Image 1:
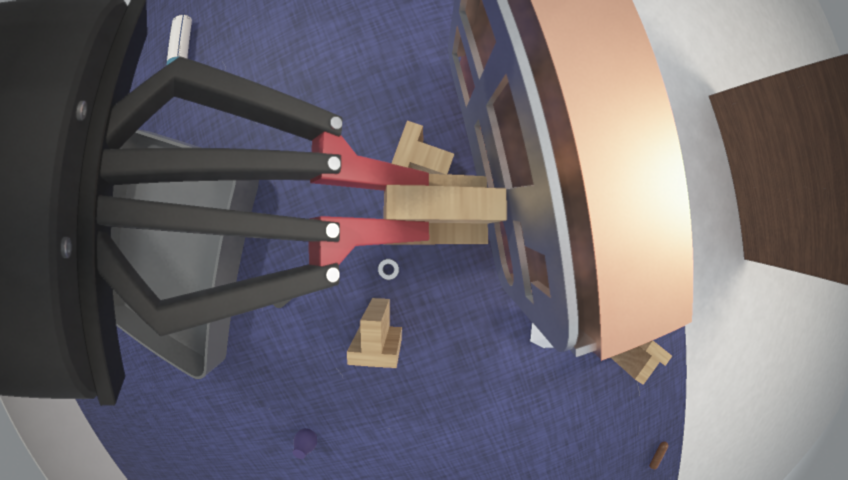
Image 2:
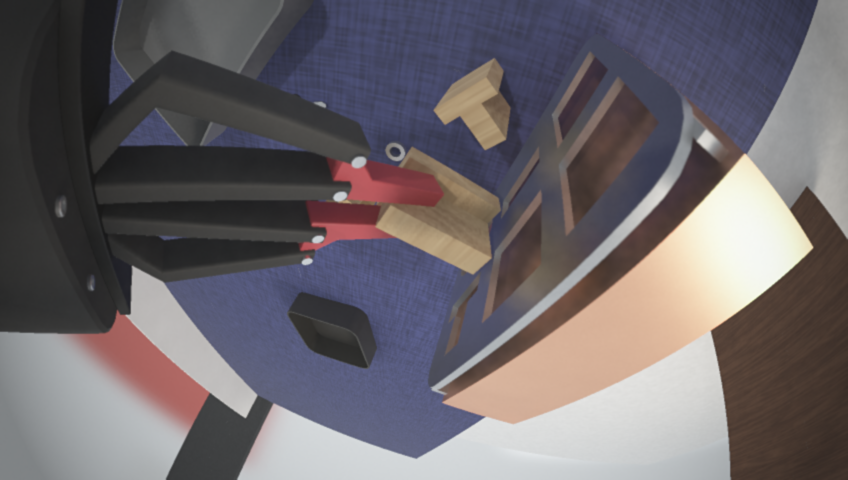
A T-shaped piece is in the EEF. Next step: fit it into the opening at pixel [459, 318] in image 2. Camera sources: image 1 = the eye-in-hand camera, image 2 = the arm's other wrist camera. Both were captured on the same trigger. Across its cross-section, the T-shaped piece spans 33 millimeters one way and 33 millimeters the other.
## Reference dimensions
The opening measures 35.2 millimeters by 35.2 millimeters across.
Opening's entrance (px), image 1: (532, 267)
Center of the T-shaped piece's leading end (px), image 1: (492, 208)
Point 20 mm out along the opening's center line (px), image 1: (483, 278)
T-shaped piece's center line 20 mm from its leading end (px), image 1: (450, 207)
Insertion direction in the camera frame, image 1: [0.98, -0.21, -0.03]
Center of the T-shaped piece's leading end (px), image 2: (480, 241)
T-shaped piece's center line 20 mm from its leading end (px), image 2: (445, 222)
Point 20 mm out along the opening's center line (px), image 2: (420, 301)
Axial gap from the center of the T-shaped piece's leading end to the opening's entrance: 0.0056 m
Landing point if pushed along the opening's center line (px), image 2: (490, 245)
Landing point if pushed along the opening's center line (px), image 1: (503, 205)
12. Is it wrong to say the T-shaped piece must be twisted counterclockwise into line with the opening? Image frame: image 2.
Yes
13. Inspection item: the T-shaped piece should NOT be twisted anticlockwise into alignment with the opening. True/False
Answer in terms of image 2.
True
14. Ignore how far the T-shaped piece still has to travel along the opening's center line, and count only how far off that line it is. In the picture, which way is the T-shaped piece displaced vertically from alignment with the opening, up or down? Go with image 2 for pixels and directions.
Up
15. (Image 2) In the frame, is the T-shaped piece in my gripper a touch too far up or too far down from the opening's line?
up
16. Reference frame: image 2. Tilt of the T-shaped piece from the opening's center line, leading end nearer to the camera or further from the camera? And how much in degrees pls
Further, 16.2°
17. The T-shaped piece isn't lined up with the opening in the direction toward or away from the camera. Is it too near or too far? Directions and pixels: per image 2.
Too far
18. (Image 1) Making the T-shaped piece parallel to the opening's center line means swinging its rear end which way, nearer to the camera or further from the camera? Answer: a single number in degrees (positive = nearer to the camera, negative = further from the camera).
-11.5
